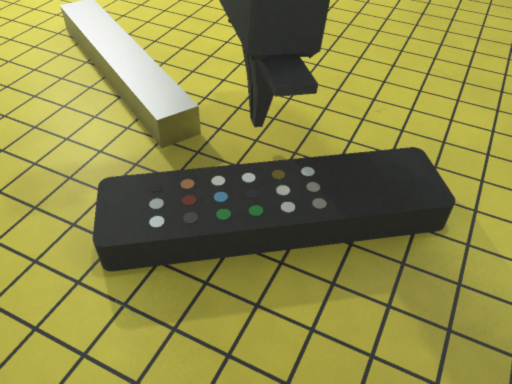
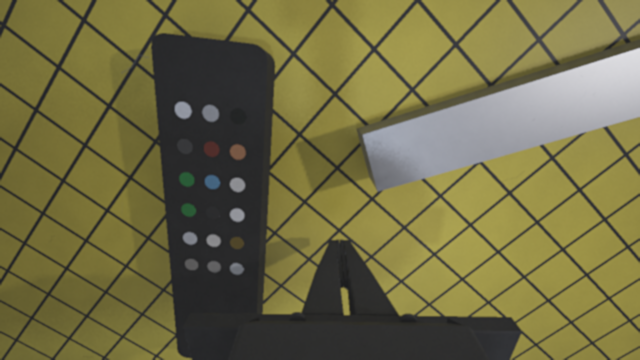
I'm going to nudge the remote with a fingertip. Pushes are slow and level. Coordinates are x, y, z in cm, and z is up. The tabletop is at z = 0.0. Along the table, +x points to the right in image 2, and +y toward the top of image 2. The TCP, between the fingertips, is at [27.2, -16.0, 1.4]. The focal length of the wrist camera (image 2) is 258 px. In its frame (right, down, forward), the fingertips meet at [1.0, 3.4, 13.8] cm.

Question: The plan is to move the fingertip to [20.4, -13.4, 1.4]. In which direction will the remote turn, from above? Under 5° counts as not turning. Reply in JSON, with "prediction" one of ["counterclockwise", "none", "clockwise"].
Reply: {"prediction": "counterclockwise"}

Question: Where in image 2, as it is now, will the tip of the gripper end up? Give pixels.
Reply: [206, 197]

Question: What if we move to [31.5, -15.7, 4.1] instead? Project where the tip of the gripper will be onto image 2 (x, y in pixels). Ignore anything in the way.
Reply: [445, 270]

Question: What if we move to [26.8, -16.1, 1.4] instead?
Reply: [333, 243]
